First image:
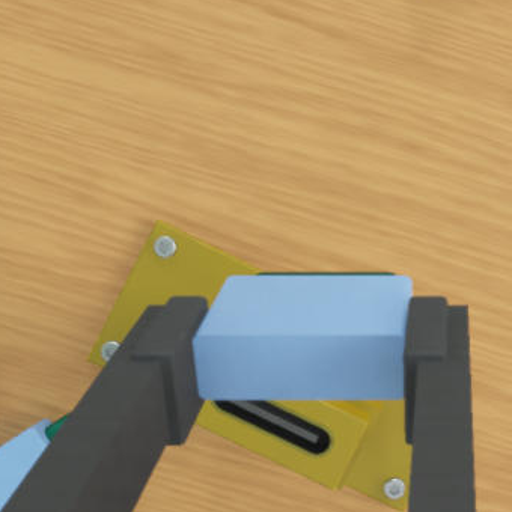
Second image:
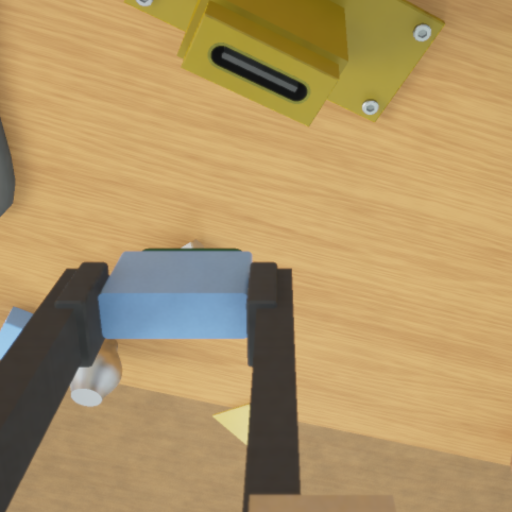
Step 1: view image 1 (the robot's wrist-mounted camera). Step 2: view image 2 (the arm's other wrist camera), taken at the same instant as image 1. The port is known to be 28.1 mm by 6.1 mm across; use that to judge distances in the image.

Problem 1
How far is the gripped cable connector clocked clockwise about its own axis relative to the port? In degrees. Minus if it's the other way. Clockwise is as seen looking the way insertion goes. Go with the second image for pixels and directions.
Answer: -27
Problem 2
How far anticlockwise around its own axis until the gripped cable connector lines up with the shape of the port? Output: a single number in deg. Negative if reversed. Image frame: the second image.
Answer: -27
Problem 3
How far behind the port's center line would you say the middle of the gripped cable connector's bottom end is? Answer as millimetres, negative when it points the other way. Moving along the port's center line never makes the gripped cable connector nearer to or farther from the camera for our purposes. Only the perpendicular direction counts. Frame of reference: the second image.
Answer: +35.9
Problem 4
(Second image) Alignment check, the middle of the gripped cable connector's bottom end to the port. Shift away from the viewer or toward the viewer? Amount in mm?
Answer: 35.9 mm toward
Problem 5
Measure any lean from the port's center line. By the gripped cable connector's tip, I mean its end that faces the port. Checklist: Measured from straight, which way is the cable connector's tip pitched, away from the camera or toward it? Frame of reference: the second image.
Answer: The tip is pitched 19° away from the camera.
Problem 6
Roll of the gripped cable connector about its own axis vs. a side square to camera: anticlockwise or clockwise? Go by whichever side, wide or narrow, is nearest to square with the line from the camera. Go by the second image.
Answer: anticlockwise
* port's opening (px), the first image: (272, 419)
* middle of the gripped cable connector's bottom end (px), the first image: (326, 284)
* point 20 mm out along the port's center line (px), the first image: (257, 443)
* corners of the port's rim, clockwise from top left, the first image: (222, 379), (334, 434), (322, 458), (210, 404)
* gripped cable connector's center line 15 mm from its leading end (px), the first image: (315, 322)
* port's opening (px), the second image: (259, 74)
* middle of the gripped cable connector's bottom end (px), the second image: (192, 257)
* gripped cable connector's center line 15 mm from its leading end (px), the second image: (184, 284)
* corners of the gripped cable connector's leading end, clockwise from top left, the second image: (139, 247), (244, 247), (244, 266), (141, 266)
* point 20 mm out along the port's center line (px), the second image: (254, 113)
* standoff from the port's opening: 36.4 mm
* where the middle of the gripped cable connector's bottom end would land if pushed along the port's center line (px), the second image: (210, 173)
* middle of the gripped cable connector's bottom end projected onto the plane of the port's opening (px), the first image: (341, 269)
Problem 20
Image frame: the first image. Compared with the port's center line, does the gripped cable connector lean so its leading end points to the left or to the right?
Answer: right
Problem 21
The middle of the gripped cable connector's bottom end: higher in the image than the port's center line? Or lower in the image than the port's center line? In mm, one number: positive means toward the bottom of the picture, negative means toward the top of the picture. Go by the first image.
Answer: -33.4
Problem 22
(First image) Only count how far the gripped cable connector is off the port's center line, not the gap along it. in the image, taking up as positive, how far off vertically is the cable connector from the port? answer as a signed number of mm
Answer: +33.4 mm
